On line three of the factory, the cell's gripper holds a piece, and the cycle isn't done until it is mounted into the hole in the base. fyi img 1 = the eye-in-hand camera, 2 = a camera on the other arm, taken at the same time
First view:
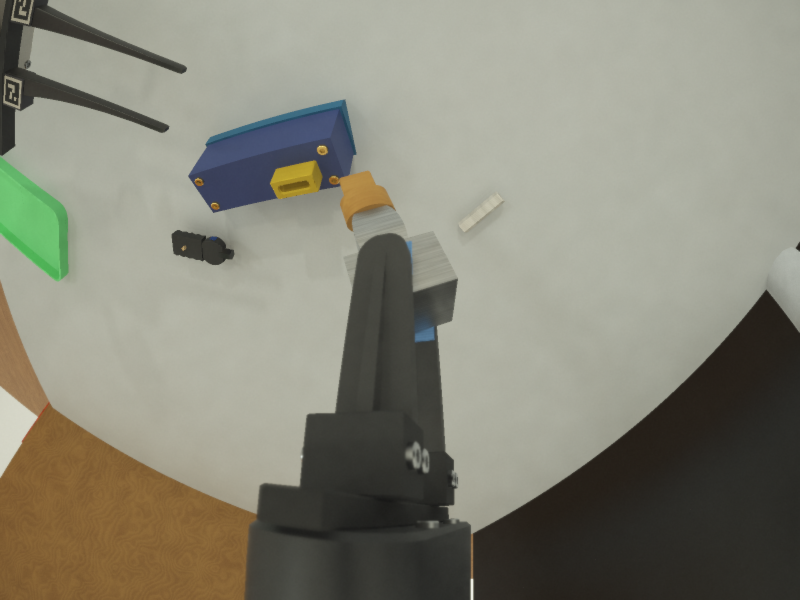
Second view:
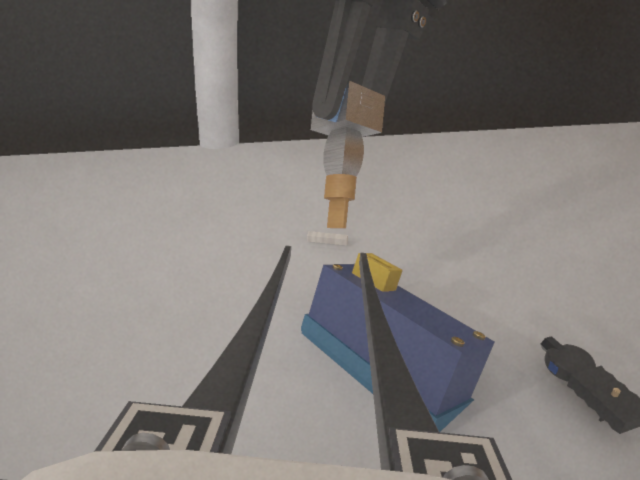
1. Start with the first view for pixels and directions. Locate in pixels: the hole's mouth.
[294, 187]
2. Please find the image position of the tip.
[354, 176]
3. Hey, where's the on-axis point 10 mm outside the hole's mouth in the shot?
[289, 200]
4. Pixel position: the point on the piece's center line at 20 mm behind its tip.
[365, 204]
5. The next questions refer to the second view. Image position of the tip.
[336, 228]
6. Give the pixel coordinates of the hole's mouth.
[380, 261]
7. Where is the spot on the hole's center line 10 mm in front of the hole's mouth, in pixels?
[386, 243]
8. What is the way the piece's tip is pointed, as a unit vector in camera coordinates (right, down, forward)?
[-0.10, 0.99, -0.03]
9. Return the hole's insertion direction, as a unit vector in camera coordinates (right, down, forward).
[-0.27, 0.93, 0.25]
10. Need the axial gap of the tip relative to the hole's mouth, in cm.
0.58
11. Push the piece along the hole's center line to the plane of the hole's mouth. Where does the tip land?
[333, 237]
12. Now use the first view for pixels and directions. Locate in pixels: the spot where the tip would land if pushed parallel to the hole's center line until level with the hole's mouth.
[355, 169]
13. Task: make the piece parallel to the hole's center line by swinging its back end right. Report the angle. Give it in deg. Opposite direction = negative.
-18
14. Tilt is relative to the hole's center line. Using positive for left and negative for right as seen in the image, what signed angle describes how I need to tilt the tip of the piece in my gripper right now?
-18°
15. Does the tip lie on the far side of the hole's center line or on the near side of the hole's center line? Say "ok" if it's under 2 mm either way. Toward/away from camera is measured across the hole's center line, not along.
near side
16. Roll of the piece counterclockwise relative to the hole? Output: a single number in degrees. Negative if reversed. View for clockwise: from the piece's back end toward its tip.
-7
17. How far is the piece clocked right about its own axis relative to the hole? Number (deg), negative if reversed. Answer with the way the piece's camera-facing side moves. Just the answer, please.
7
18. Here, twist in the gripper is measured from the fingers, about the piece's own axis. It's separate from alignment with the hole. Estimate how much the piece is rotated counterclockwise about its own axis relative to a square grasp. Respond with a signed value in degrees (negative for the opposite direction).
-12
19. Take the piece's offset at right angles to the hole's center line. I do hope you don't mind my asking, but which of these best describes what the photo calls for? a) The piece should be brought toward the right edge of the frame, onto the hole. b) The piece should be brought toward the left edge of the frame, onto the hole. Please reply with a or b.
b
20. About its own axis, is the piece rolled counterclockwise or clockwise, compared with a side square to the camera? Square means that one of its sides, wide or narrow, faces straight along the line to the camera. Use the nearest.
clockwise
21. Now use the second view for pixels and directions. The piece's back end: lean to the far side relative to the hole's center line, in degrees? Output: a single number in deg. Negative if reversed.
15
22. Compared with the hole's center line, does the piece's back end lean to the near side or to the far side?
far side
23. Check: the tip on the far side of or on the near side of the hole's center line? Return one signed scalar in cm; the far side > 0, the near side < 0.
1.78
